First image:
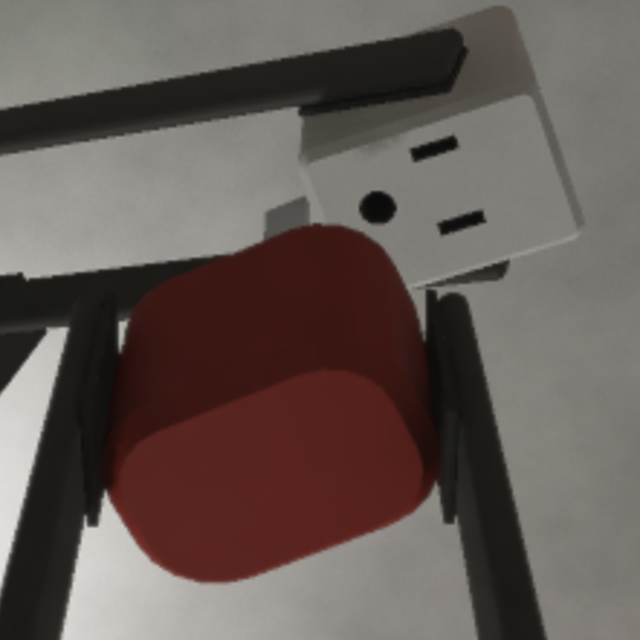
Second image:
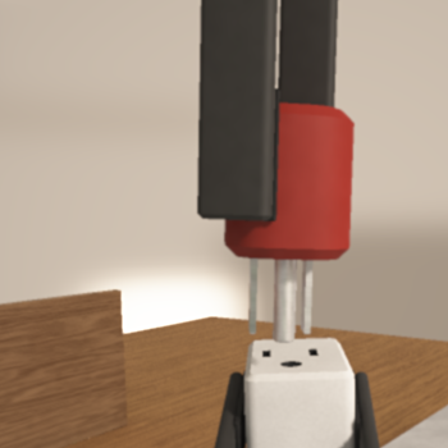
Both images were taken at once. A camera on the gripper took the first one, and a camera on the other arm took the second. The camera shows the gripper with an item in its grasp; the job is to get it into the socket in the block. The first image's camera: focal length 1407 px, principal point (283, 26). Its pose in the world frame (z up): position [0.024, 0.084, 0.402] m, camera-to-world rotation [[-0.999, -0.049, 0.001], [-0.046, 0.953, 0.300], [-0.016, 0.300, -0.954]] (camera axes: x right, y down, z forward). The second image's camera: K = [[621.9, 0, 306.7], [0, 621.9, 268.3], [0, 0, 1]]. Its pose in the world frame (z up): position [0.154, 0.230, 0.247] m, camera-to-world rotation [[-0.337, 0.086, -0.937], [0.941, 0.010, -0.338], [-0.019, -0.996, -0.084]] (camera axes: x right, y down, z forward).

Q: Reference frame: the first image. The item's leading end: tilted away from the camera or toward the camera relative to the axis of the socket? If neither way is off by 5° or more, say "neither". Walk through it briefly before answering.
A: Leading end at (273, 256)
30 mm back along its center line: (272, 377)
If it were straight, that would be at (259, 370)
The difference has a component of 7.0 px away from the camera
At about 7.08 px/mm, that's 7.0 / 7.08 = 1.0 mm
Its tail end leans asin(1.0 / 30) = 2° that way, so its leading end points toward the camera
Answer: neither

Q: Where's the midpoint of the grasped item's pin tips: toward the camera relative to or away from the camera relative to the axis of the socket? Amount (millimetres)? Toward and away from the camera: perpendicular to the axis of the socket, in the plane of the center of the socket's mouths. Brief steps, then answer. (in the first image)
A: The first image: leading end at (273, 256), socket at (415, 196)
The second image: leading end at (280, 336), socket at (290, 357)
Let g be the gap along the axis, d the offset away from the first image's camera, and s the offset to the right in the first image
s ≈ -20.5 mm
In the first image it looks 6.9 mm out along the axis: 0.43 g + 0.9 d + 0.1 s = 6.9
In the second image it looks 5.0 mm out along the axis: 0.97 g - 0.09 d + 0.25 s = 5.0
Solving: g = 10.9 mm, d = 4.7 mm
Answer: away, 4.7 mm

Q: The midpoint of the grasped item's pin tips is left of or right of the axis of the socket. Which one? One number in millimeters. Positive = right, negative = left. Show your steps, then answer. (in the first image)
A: Leading end at (273, 256), socket at (415, 196)
Gap along the axis ≈ 10.8 mm
Pushed straight in, it lands at (277, 222)
Its miss has a component of 136.8 px left
Scale that way ≈ 6.69 px/mm
Offset = 136.8 / 6.69 = 20.4 mm
Answer: -20.4

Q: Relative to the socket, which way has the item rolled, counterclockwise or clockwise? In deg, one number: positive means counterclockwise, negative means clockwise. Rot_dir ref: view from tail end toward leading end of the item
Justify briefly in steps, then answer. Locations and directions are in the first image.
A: Across its leading end, its midline runs from (222, 277) to (325, 234)
Matched to the socket, that would run from (220, 273) to (327, 238)
So it's rolled about 5° counterclockwise
Answer: 5

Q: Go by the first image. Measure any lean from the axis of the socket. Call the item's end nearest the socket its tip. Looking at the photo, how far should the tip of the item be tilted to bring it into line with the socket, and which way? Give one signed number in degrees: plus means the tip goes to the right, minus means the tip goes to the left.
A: 3°

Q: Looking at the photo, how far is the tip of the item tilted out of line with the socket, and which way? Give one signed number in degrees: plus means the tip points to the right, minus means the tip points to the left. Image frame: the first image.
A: -3°
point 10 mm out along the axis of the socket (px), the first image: (417, 226)
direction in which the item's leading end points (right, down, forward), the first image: [0.00, -0.35, 0.94]
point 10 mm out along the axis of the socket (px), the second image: (289, 320)
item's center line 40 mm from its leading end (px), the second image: (286, 159)
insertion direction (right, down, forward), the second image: [0.02, 0.99, 0.12]
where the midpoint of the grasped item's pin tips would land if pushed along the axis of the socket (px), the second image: (281, 382)
